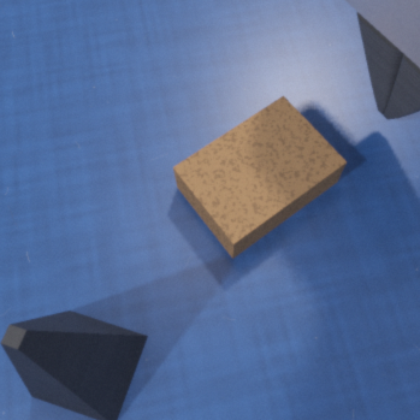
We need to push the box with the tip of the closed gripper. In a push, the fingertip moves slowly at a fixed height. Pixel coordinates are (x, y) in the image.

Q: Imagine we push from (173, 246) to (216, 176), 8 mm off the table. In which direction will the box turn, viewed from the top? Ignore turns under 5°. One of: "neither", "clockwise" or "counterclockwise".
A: clockwise
